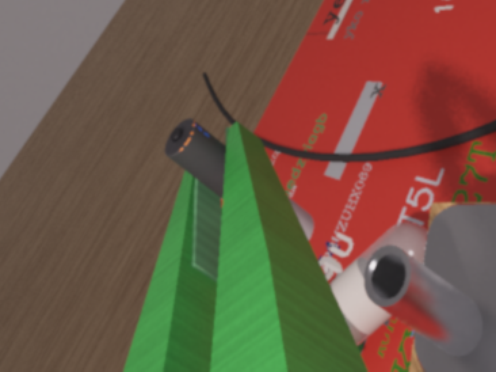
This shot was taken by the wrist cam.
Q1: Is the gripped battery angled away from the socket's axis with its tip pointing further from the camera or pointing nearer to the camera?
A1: further
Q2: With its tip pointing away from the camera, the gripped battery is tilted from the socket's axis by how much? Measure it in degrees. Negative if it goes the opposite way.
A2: 2
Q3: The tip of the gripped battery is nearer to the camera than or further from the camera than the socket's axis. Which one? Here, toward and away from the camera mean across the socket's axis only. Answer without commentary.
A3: nearer
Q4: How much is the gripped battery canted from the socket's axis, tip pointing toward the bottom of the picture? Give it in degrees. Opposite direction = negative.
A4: 3
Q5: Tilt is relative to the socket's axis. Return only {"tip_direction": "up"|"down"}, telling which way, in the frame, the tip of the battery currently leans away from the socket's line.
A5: {"tip_direction": "down"}
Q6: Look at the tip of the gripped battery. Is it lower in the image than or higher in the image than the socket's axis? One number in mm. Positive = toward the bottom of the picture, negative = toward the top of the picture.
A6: 4
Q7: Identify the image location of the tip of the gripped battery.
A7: (299, 231)
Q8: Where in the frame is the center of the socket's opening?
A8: (386, 274)
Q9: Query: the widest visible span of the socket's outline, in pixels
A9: 45 px
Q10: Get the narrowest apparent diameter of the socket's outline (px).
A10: 33 px
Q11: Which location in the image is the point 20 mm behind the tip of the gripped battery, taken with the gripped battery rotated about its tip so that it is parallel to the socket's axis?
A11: (242, 193)
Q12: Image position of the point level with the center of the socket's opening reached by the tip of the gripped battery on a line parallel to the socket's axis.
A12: (396, 298)
